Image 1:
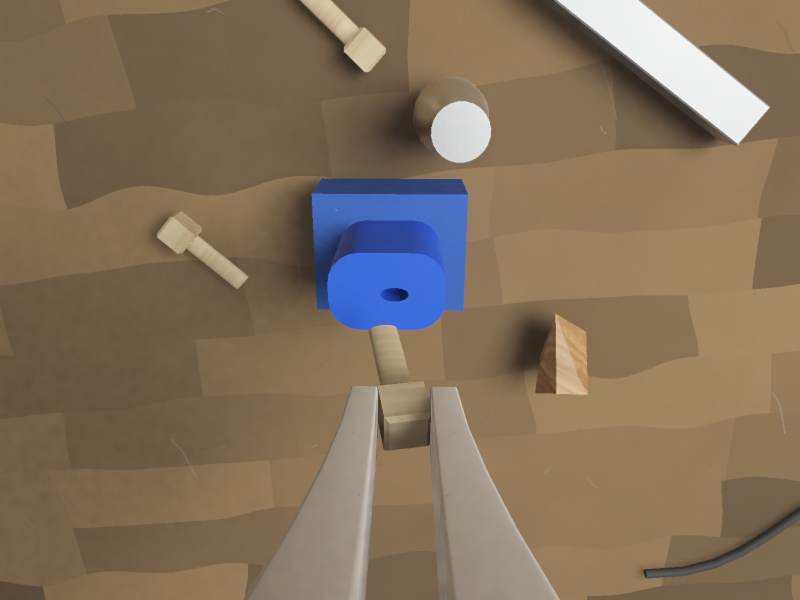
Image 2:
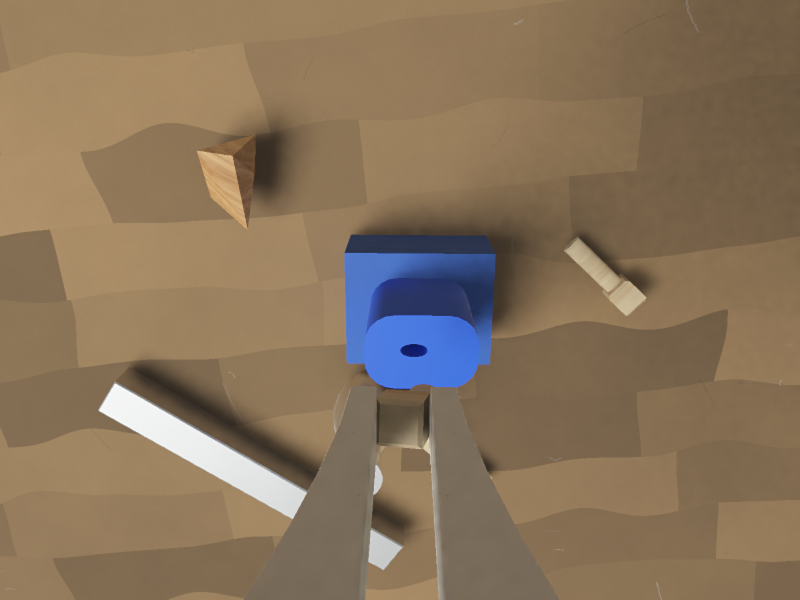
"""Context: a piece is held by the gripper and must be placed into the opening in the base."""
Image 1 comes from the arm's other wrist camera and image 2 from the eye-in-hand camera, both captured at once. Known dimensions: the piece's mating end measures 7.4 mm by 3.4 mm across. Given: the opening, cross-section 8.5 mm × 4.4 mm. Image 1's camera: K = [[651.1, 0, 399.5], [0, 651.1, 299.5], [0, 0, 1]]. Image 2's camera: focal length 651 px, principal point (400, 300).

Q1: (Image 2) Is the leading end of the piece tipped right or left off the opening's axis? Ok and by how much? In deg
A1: Right, 10°
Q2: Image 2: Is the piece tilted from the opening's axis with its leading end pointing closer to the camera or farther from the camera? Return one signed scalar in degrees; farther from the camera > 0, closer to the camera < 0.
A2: 15
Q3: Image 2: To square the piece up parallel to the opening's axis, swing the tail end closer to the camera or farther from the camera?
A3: Farther
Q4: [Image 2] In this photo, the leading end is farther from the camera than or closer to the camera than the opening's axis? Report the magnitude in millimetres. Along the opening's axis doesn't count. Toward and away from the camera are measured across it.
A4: 0 mm
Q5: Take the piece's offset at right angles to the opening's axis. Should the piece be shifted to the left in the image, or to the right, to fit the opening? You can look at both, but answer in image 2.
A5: It should be shifted to the left.
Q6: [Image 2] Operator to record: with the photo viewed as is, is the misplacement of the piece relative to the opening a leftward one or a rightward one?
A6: Rightward
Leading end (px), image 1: (382, 330)
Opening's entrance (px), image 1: (394, 294)
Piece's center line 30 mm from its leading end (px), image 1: (403, 412)
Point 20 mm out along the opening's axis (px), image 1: (393, 320)
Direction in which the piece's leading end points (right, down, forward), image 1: [-0.17, -0.58, 0.80]
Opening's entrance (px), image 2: (413, 350)
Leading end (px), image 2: (424, 390)
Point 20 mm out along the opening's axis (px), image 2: (414, 378)
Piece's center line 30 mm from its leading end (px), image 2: (404, 417)
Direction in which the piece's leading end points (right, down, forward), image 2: [0.19, -0.06, 0.98]
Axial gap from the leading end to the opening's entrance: 27 mm
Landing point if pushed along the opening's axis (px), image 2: (422, 351)
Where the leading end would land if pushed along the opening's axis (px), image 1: (385, 294)
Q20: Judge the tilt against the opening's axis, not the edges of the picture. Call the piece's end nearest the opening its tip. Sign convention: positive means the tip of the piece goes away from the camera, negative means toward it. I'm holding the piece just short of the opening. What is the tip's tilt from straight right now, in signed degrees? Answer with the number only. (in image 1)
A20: -14
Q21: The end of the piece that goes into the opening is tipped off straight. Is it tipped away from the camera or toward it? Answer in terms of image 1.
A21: toward
